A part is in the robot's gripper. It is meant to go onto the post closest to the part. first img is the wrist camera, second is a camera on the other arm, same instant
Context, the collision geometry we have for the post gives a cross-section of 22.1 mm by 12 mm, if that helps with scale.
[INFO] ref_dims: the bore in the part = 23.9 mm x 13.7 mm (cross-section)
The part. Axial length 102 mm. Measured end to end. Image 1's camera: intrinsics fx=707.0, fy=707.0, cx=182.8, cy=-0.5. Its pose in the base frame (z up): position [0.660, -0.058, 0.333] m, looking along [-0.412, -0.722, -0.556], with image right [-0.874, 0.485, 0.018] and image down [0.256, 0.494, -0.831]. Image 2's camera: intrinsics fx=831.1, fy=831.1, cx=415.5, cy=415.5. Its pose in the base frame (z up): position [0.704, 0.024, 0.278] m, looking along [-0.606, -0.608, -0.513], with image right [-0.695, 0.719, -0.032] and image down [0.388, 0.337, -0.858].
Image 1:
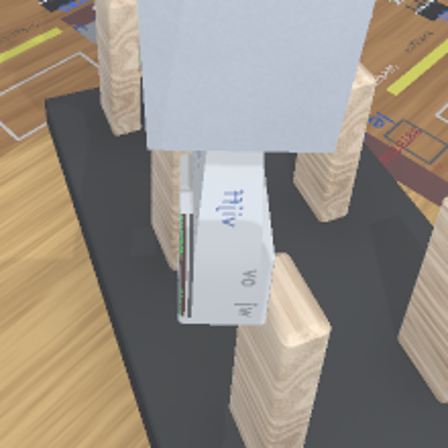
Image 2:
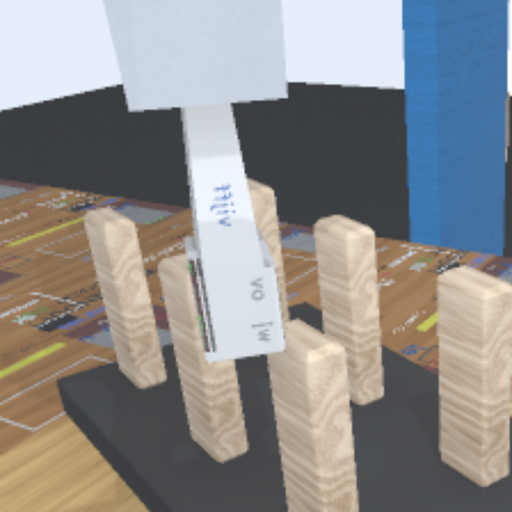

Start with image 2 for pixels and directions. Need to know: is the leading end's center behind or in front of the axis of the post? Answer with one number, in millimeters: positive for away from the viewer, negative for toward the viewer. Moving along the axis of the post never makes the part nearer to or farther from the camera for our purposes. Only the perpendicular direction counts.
+5
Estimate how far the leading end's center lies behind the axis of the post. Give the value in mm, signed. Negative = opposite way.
+5
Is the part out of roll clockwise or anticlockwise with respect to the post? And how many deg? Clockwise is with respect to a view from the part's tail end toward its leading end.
Clockwise, 21°
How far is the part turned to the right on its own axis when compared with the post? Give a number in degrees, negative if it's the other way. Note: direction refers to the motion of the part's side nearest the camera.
-21
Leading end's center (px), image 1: (219, 266)
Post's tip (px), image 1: (286, 291)
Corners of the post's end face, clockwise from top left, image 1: (253, 264), (283, 254), (322, 321), (290, 333)
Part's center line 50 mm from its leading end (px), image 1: (231, 104)
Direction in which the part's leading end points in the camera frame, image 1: [-0.02, 0.83, 0.56]
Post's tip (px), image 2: (303, 334)
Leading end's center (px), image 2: (240, 332)
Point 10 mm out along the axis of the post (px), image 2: (298, 297)
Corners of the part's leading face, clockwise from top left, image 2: (197, 316), (269, 305), (287, 351), (206, 363)
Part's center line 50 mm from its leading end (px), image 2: (208, 126)
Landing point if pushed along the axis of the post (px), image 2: (240, 333)
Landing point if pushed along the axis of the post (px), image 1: (219, 266)
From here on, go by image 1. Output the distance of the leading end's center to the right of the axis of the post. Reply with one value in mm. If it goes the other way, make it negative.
-16
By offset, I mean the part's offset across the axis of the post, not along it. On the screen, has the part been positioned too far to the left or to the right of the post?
It has been positioned too far to the left.
